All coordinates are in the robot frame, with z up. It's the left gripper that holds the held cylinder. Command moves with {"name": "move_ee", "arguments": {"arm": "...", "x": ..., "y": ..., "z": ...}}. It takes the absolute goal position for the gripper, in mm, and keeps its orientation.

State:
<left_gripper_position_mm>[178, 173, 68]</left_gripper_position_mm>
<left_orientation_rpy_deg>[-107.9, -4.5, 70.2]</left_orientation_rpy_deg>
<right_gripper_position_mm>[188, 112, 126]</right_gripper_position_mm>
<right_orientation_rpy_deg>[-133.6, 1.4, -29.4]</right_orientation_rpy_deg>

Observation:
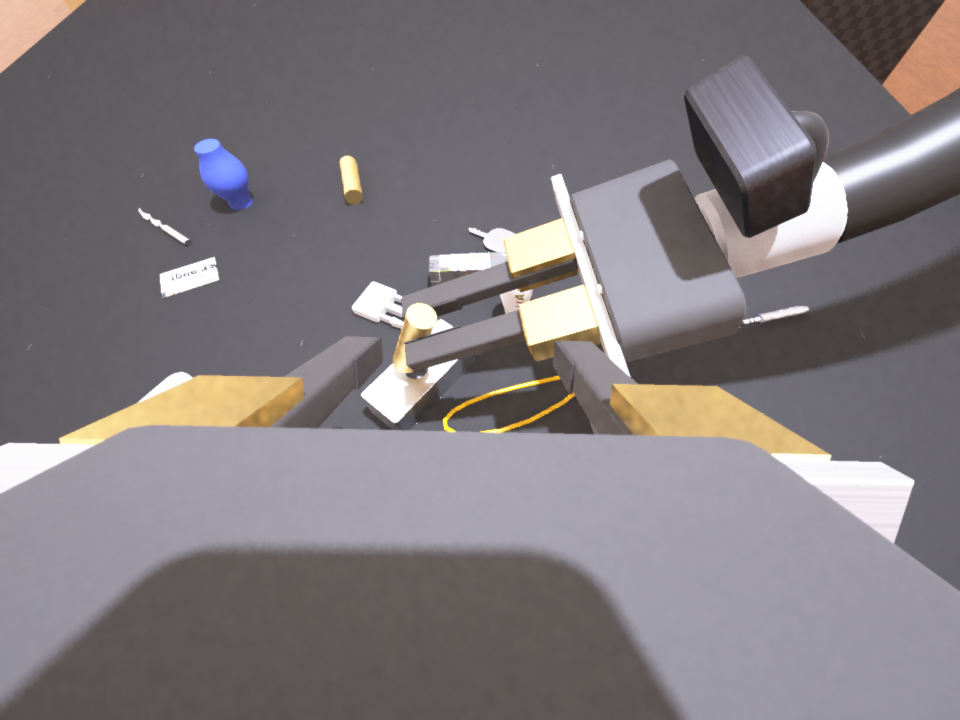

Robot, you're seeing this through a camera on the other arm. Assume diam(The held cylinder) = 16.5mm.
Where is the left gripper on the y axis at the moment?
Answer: 173 mm
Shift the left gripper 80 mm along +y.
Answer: {"name": "move_ee", "arguments": {"arm": "left", "x": 178, "y": 253, "z": 68}}
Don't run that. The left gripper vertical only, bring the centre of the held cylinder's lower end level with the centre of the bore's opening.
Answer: {"name": "move_ee", "arguments": {"arm": "left", "x": 178, "y": 173, "z": 59}}
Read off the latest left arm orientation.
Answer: [-107.9, -4.5, 70.2]
